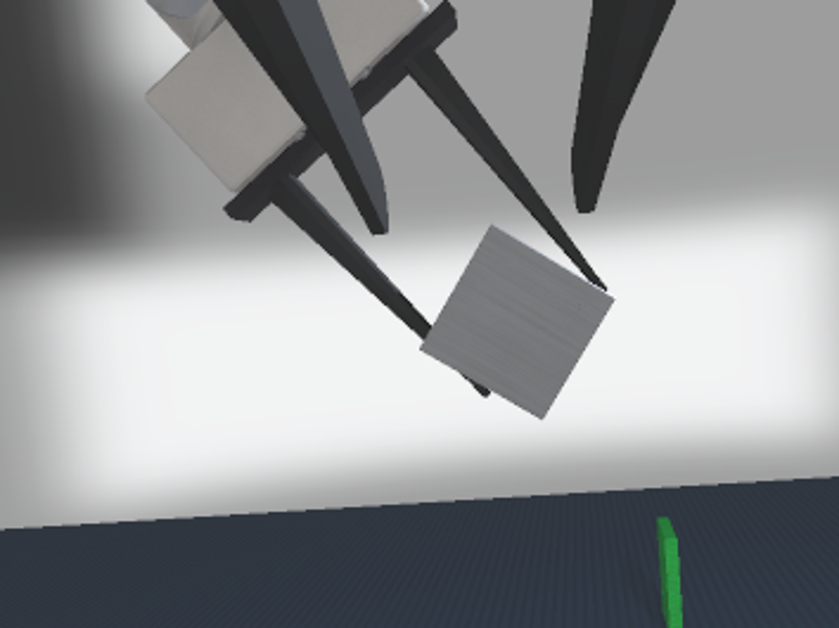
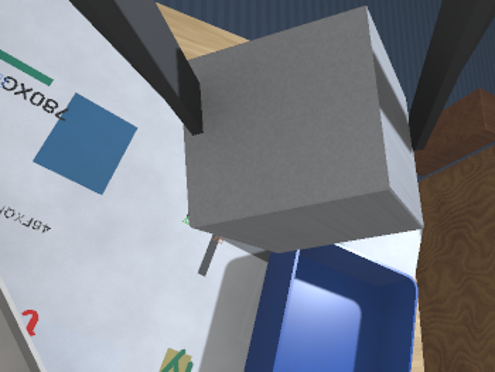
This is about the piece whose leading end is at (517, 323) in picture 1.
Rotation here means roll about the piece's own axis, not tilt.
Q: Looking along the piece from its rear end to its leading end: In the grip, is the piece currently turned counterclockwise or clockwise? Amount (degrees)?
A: clockwise, 17.8°
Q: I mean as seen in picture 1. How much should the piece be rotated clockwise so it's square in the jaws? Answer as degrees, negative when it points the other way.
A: 17.8
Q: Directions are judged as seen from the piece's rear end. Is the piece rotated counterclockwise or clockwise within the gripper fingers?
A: clockwise
